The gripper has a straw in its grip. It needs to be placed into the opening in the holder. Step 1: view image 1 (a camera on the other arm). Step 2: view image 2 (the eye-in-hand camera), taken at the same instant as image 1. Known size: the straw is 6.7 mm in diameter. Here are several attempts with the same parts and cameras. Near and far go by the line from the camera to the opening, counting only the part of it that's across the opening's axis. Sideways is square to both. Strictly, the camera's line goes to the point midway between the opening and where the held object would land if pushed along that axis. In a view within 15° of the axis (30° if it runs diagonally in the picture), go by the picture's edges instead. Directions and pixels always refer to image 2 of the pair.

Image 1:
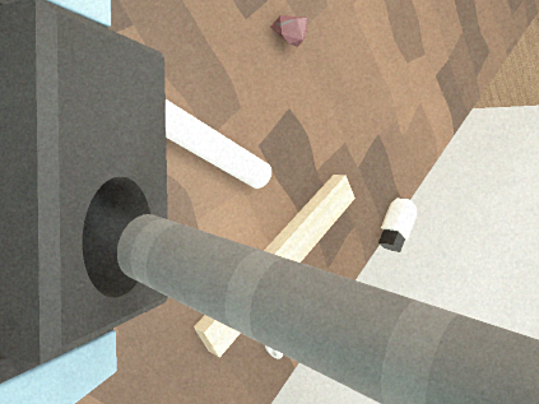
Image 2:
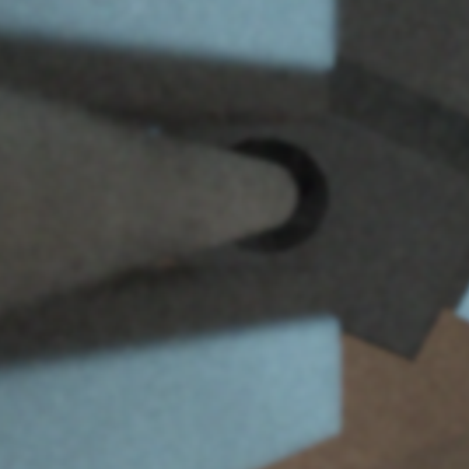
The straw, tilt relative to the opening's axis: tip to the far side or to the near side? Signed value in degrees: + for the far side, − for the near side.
+21

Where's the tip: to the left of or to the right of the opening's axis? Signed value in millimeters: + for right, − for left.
-0.4

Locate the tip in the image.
[262, 195]

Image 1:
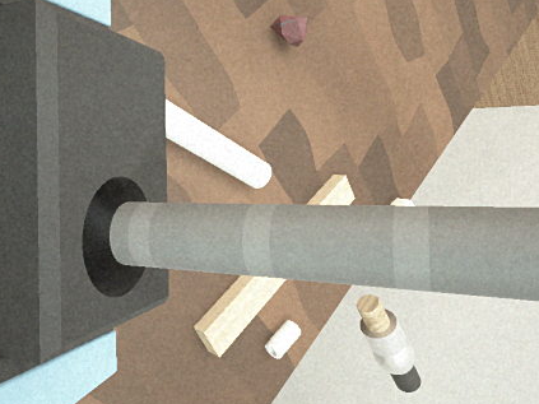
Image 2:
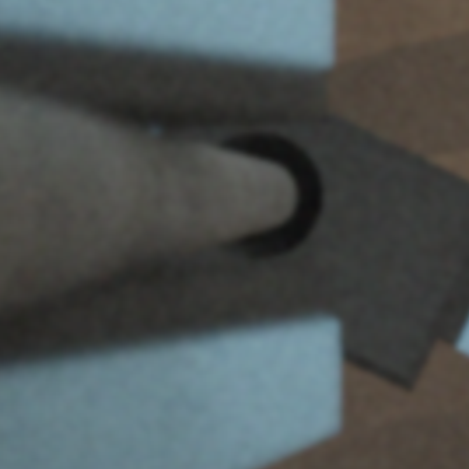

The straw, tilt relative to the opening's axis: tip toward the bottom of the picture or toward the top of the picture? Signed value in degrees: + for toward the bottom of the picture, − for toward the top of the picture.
0

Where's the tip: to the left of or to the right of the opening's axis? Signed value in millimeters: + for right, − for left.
+0.4

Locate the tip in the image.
[262, 195]

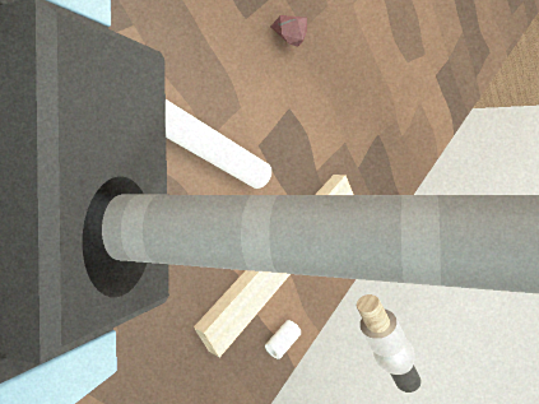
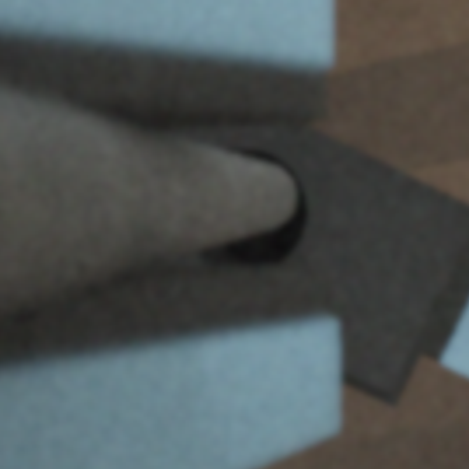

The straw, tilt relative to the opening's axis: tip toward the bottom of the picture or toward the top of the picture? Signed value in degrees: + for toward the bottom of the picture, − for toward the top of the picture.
0

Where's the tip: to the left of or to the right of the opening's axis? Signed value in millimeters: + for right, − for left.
+2.2

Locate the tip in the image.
[262, 196]

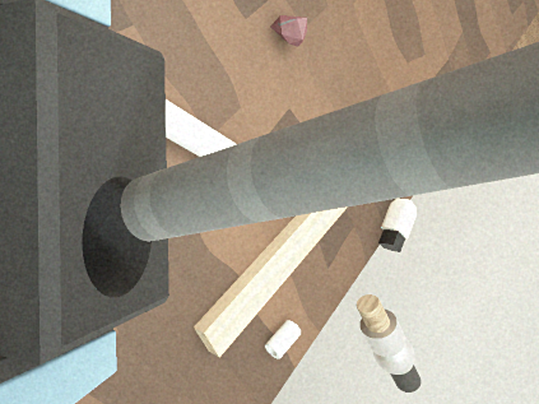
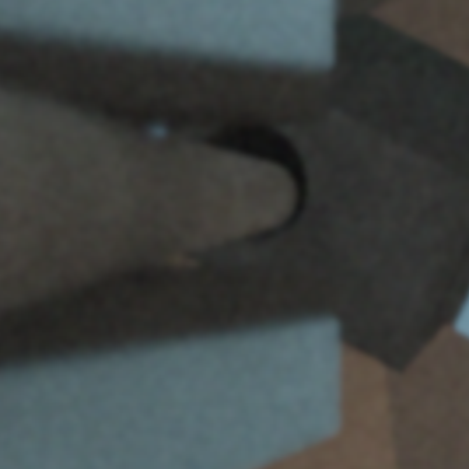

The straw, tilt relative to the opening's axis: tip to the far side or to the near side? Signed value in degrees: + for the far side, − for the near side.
+22

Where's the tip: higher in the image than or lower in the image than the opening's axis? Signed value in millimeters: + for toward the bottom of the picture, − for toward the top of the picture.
+1.9

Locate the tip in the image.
[262, 195]
